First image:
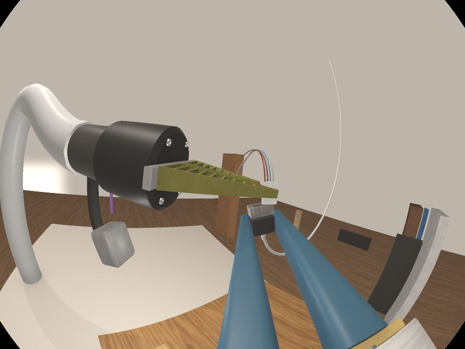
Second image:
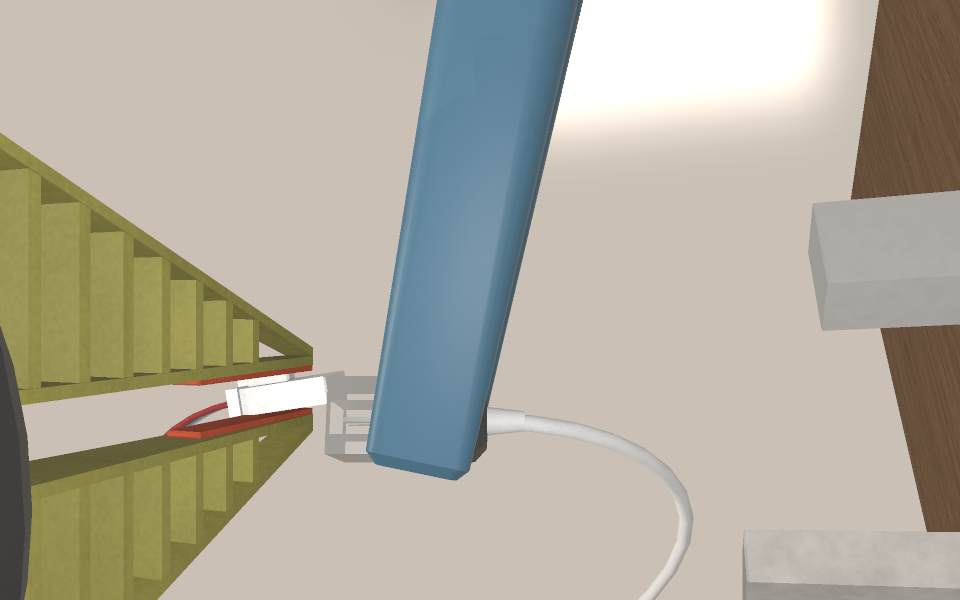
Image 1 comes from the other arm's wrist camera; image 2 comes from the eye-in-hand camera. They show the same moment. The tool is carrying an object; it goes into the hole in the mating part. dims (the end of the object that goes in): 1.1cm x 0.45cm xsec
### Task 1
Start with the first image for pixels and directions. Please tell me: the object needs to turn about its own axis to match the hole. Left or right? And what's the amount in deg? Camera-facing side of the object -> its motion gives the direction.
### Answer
14.8° right
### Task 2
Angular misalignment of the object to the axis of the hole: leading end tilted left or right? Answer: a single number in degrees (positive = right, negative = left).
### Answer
-7.1
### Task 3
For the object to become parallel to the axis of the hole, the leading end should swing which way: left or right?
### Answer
Right
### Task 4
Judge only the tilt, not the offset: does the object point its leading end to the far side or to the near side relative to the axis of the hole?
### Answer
Near side
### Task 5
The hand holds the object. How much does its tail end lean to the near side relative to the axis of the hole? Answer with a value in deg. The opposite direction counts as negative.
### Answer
-9.4
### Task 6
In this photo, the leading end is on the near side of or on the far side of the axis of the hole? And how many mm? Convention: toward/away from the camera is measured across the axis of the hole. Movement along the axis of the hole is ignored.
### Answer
4.8 mm to the near side
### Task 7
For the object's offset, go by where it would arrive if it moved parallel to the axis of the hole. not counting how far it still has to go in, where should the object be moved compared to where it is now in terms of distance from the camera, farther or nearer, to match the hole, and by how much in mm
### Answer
farther, 4.8 mm
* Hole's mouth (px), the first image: [259, 204]
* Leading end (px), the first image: [268, 204]
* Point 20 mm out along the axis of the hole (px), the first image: [256, 179]
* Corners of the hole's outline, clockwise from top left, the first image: [251, 205], [265, 202], [268, 204], [253, 207]
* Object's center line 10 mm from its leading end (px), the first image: [269, 190]
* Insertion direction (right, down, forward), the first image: [0.16, 0.98, 0.10]
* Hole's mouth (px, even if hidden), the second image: [336, 421]
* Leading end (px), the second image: [337, 386]
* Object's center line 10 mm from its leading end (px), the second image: [280, 394]
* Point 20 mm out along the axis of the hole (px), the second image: [211, 421]
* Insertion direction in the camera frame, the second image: [1.00, 0.00, 0.00]
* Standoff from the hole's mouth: 1.1 mm
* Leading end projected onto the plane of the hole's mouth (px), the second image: [343, 386]
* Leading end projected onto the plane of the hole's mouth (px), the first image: [269, 205]
